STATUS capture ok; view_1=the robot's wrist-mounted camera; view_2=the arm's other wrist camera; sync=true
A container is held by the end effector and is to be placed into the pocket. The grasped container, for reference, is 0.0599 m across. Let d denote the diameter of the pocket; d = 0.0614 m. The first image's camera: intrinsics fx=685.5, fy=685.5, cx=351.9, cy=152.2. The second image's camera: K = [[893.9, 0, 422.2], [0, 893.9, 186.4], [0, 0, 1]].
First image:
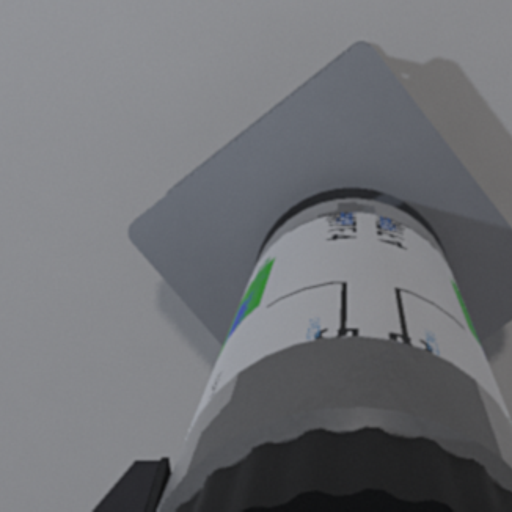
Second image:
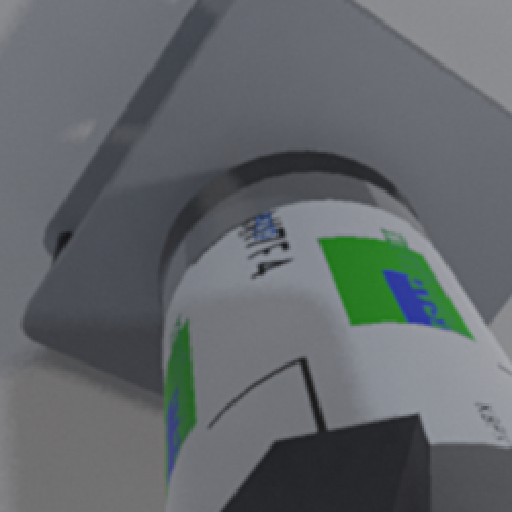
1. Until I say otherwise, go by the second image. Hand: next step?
It's lined up and straight, so push it straight in.
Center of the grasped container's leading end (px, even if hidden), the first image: (352, 293)
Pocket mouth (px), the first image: (351, 282)
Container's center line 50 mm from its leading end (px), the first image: (352, 377)
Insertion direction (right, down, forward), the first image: [0.00, -0.18, 0.98]
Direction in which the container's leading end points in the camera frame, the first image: [0.00, -0.18, 0.98]
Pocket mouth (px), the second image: (297, 276)
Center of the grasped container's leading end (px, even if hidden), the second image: (303, 296)
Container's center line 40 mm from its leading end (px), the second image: (337, 402)
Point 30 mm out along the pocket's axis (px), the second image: (318, 345)
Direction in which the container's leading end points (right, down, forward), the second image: [-0.27, -0.37, 0.89]
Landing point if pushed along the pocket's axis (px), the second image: (297, 277)
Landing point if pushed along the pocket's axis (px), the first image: (352, 282)
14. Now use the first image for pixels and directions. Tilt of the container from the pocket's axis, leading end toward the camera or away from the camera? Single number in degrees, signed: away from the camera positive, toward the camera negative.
0
